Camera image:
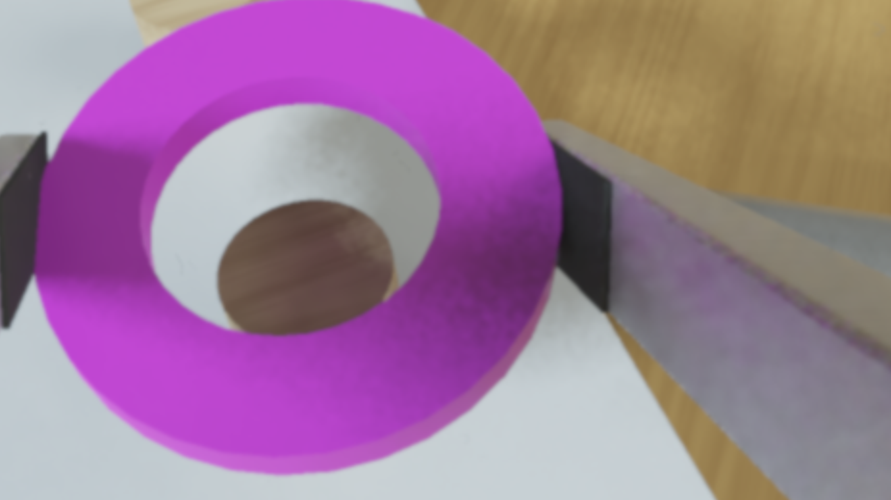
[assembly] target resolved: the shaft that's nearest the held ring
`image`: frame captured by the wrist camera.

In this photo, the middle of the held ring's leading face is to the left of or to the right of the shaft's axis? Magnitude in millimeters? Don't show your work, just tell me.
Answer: 0.3 mm right

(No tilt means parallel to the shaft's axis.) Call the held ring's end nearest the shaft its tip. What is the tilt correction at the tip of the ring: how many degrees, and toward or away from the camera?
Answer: 9° toward the camera

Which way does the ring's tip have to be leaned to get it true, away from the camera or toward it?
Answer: Toward

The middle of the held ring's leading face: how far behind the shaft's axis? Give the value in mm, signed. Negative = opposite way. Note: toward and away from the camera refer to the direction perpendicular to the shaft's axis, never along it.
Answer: -4.2
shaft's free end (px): (303, 268)
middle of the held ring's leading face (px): (294, 222)
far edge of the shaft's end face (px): (285, 203)
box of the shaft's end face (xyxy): [216, 199, 393, 345]
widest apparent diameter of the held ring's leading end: 515 px
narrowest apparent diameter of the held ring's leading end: 444 px
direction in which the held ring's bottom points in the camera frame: [0.18, 0.59, 0.79]
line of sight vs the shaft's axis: 38°
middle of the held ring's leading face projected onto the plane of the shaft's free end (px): (314, 296)
